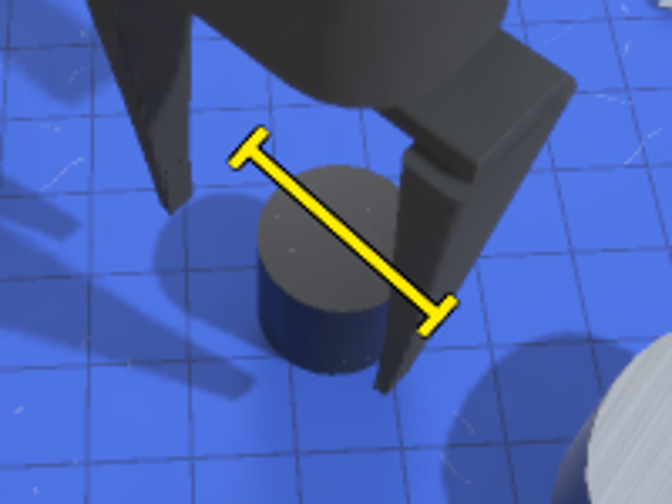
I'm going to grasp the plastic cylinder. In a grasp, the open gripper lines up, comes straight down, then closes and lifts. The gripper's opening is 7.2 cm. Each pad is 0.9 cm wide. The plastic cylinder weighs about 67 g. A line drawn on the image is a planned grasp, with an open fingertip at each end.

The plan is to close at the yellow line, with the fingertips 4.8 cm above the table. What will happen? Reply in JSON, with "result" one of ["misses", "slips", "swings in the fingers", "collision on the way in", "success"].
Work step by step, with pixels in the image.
Open fingertips: [248, 147] and [437, 315]
Way in: clear.
Between the pads: nothing. They close 0.2 cm short of it.
Answer: {"result": "misses"}
